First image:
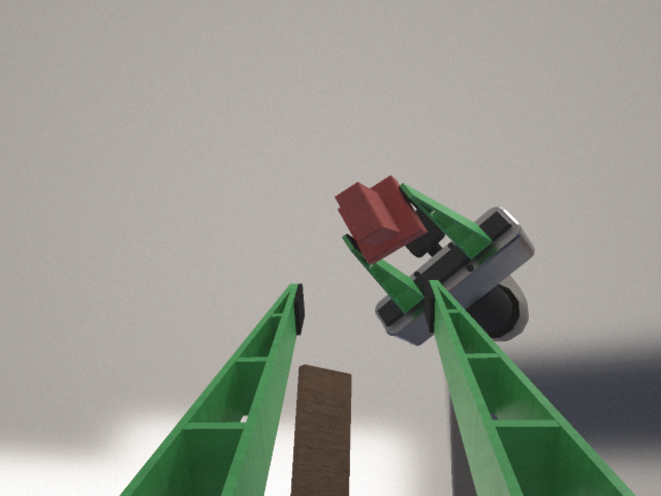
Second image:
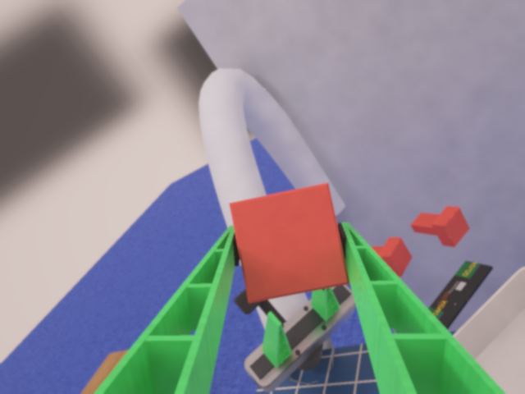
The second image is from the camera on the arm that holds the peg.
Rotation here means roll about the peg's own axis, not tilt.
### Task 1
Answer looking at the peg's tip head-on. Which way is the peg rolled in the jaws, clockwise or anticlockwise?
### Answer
Clockwise

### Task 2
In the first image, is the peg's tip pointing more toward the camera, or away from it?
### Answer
Toward

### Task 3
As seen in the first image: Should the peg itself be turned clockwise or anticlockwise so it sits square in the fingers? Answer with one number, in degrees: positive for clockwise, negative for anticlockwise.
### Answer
-10

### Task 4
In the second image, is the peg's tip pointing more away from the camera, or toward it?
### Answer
Away

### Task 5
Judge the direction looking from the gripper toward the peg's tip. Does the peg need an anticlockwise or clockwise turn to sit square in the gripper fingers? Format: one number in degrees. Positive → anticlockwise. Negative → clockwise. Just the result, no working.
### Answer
-10
